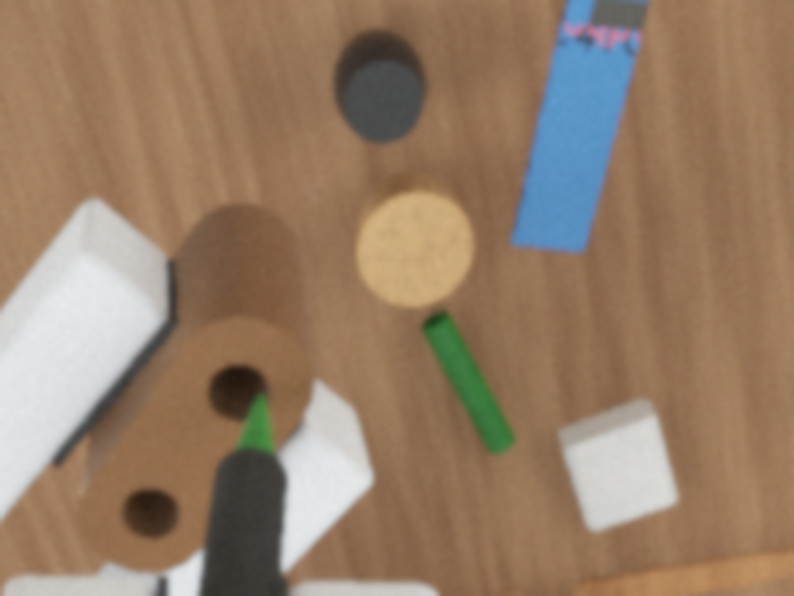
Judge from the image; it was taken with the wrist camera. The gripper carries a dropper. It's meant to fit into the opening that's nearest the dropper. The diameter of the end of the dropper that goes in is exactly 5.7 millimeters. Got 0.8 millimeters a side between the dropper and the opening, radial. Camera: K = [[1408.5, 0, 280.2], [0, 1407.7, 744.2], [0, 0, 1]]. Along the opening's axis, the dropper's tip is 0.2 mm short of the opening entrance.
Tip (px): (261,400)
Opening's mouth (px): (239,393)
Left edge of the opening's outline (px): (207,393)
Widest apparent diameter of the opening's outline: 64 px
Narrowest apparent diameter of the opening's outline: 58 px
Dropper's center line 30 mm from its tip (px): (244,545)
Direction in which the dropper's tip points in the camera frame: [0.05, -0.67, 0.74]
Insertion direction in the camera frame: [-0.02, -0.67, 0.74]
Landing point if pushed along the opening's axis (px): (261,399)
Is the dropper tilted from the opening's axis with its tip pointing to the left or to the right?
Right
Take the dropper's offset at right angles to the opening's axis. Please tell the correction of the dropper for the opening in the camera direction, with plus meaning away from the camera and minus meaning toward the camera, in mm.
-0.8 mm
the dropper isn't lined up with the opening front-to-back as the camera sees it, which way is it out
back, away from the camera
